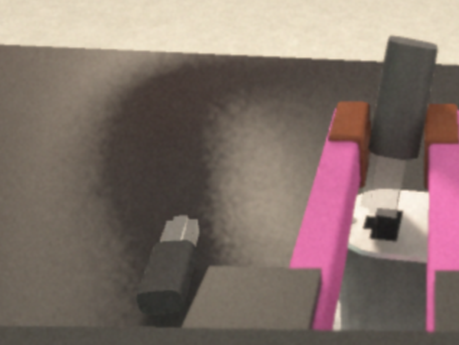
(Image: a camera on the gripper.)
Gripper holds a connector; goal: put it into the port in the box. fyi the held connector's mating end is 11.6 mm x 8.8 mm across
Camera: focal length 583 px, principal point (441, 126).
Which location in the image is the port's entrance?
(386, 224)
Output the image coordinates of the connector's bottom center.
(383, 207)
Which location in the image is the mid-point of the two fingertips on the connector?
(397, 127)
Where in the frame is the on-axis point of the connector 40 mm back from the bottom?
(412, 47)
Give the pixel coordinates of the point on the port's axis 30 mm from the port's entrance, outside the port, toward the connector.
(387, 119)
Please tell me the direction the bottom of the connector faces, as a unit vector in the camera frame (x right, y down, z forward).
[-0.19, 0.95, 0.23]
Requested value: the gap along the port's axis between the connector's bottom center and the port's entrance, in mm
3 mm
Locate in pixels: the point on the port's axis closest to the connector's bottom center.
(386, 213)
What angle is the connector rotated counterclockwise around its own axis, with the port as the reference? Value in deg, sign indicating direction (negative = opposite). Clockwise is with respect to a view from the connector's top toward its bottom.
5
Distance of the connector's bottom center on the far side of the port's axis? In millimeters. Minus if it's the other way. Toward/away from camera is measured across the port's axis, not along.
2
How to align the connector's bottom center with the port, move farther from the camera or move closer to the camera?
closer
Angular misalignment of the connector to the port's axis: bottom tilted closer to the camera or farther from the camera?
closer
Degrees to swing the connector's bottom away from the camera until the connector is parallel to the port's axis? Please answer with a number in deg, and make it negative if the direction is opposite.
16
